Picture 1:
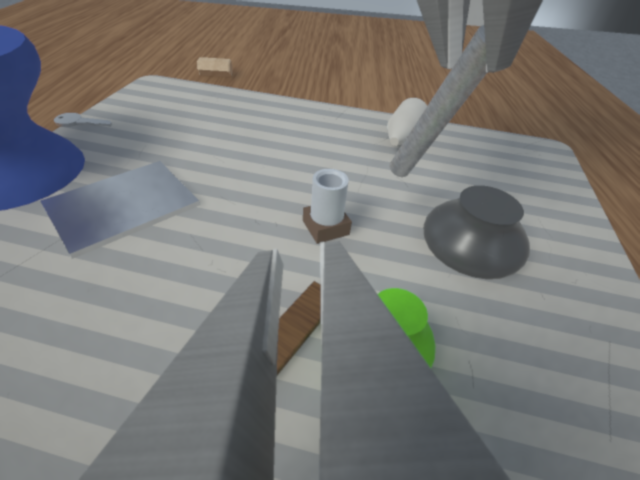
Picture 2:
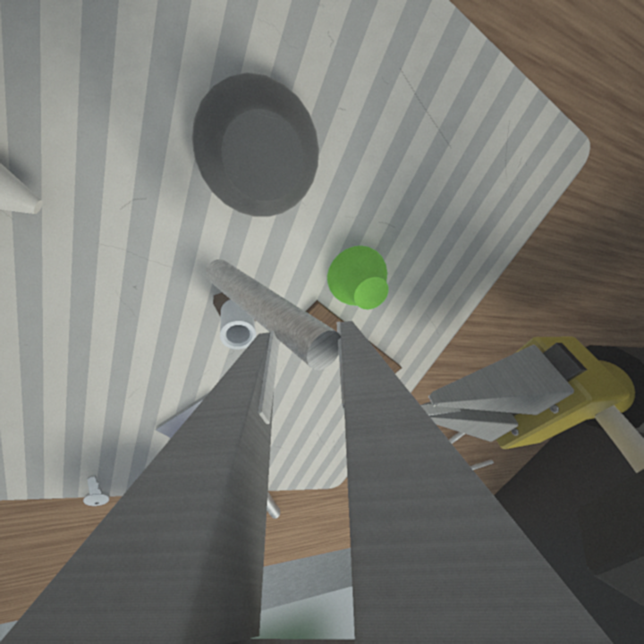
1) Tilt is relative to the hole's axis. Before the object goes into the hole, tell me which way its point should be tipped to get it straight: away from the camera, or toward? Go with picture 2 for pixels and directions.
Toward

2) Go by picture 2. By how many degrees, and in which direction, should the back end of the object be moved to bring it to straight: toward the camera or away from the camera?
9°, away from the camera

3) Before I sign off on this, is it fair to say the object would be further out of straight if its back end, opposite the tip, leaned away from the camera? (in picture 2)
No

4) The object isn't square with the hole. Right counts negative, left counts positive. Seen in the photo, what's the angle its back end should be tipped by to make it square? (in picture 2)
21°

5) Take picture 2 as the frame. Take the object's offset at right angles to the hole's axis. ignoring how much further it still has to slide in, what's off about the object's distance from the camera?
it's too close

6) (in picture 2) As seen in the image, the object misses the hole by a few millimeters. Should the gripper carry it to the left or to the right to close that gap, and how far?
To the right, 10.0 mm

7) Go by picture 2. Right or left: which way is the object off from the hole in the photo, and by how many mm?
Left, 10.0 mm
